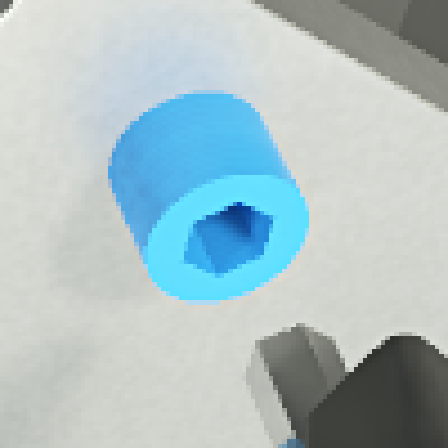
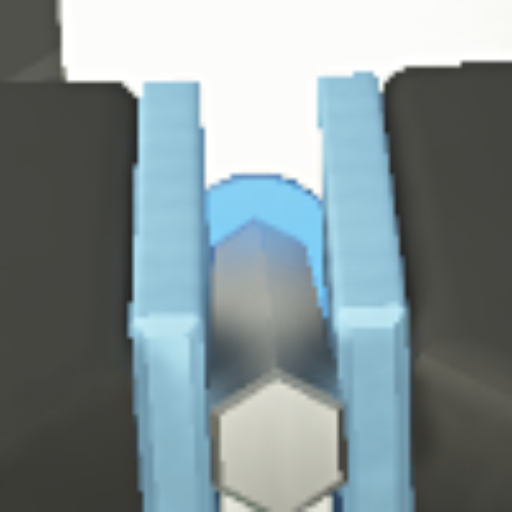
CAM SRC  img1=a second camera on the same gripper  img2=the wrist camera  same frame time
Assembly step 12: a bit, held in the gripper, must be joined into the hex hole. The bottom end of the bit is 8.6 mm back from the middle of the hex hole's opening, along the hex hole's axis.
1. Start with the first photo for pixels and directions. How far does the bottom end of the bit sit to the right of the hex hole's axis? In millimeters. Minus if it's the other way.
0
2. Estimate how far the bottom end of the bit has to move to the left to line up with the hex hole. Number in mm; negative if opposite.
0
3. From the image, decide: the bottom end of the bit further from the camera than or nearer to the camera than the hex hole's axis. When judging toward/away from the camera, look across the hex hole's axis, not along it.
Further
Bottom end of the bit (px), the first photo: [287, 354]
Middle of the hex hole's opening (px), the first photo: [228, 239]
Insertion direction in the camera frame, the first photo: [-0.37, -0.65, 0.67]
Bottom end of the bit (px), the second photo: [260, 272]
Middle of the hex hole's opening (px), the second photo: [257, 271]
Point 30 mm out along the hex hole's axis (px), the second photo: [258, 338]
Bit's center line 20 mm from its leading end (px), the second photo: [267, 336]
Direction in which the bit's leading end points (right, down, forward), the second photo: [-0.01, 0.04, 1.00]
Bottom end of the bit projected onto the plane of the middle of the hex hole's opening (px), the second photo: [260, 257]
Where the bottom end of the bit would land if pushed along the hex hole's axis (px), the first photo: [235, 245]
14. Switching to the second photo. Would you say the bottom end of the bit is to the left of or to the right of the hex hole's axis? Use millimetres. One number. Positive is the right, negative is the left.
0
